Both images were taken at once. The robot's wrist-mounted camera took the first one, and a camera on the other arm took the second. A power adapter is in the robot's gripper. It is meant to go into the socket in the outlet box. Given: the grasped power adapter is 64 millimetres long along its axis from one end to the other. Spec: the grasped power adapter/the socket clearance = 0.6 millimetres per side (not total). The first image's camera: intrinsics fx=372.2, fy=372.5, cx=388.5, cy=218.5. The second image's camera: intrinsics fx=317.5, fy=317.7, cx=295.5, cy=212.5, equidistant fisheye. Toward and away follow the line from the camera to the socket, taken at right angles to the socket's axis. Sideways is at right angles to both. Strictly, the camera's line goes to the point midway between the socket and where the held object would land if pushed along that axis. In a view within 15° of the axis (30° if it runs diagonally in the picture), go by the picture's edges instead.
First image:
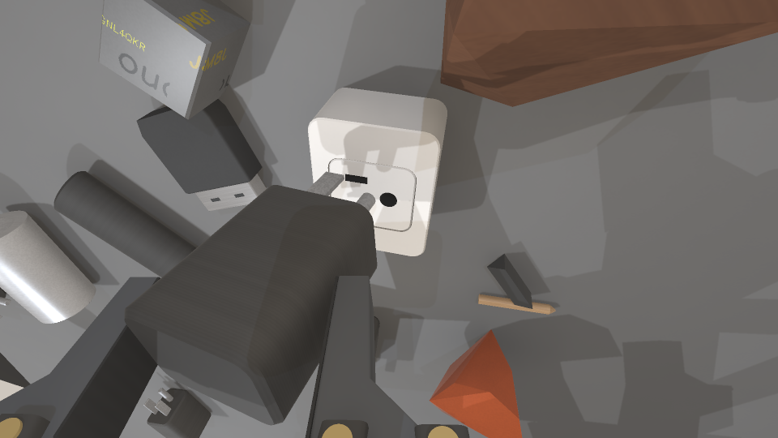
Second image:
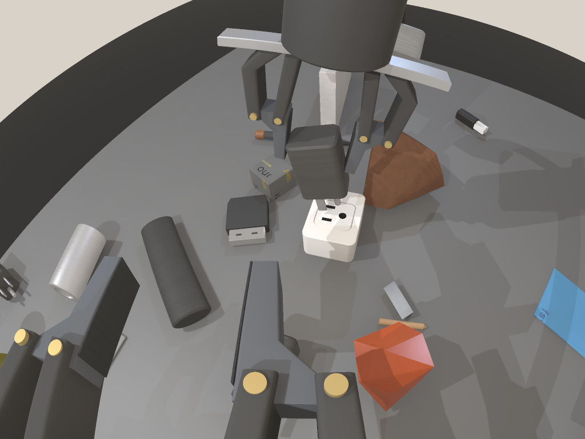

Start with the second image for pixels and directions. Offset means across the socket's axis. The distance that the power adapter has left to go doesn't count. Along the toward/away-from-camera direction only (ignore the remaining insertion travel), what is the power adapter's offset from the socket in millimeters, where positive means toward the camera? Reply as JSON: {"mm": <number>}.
{"mm": -5.3}
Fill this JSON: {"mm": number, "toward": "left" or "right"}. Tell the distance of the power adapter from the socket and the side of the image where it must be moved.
{"mm": 3.7, "toward": "right"}
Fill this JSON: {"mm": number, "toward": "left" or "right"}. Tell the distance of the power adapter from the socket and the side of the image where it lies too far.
{"mm": 3.7, "toward": "left"}
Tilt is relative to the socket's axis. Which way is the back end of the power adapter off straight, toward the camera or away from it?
Away from the camera, by 3°.
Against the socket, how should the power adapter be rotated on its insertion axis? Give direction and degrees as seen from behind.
Clockwise 6°
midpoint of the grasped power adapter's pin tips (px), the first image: (352, 194)
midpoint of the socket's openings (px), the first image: (371, 197)
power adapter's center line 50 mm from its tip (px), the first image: (249, 315)
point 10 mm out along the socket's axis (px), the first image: (363, 215)
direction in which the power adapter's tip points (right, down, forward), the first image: [0.39, -0.58, 0.71]
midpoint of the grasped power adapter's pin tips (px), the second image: (330, 203)
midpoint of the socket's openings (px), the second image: (335, 214)
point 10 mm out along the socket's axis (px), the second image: (335, 206)
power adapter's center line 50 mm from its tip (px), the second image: (317, 153)
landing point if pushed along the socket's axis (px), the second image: (330, 208)
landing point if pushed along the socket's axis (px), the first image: (357, 184)
